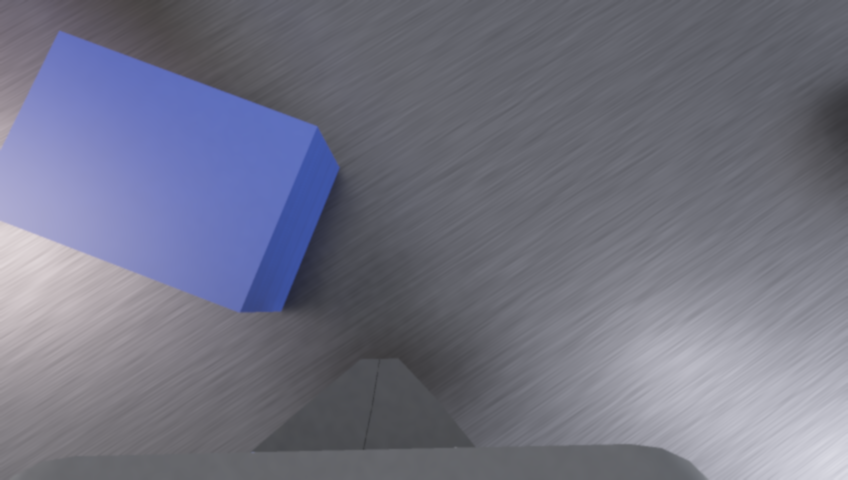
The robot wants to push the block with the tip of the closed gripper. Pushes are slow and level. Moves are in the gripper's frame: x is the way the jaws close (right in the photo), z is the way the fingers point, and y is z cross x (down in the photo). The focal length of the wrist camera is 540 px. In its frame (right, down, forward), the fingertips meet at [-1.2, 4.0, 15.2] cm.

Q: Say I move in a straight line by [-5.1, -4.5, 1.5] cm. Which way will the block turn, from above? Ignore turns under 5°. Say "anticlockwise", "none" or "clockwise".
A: none
